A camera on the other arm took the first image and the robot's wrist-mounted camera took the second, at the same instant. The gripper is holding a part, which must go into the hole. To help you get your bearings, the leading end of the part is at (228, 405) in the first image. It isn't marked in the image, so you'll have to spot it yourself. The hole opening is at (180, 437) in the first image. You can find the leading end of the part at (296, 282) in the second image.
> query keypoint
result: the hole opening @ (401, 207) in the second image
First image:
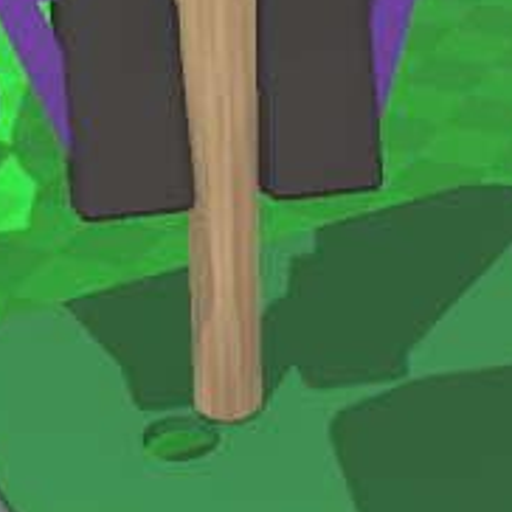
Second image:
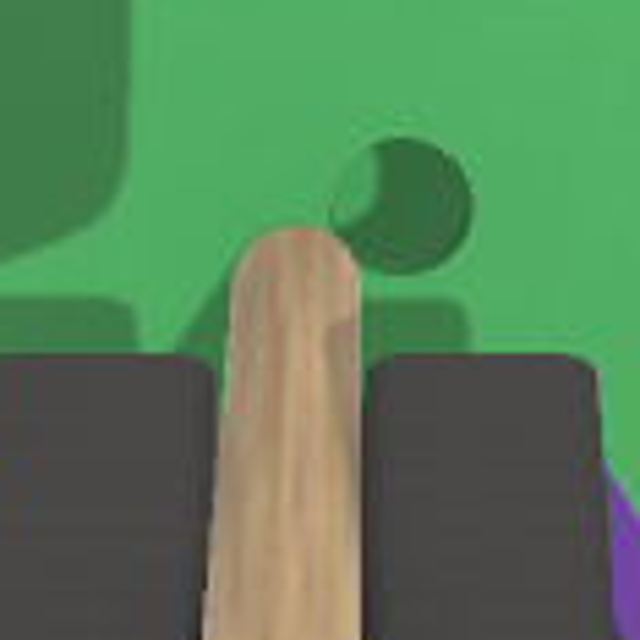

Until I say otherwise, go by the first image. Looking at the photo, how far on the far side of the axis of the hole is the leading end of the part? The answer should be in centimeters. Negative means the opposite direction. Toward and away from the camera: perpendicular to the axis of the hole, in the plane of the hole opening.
+0.37
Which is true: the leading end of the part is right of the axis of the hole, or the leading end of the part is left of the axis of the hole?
Right
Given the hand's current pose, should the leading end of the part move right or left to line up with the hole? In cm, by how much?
0.38 cm left
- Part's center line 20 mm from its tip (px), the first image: (222, 183)
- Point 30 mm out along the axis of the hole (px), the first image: (161, 85)
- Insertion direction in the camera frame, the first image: [0.03, 0.86, 0.51]
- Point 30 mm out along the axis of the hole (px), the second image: (420, 517)
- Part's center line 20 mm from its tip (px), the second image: (288, 481)
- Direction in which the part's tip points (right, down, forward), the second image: [-0.08, -0.17, 0.98]
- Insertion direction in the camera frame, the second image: [-0.09, -0.17, 0.98]
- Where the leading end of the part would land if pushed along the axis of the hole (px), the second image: (296, 281)
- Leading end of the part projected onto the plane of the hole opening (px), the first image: (228, 406)
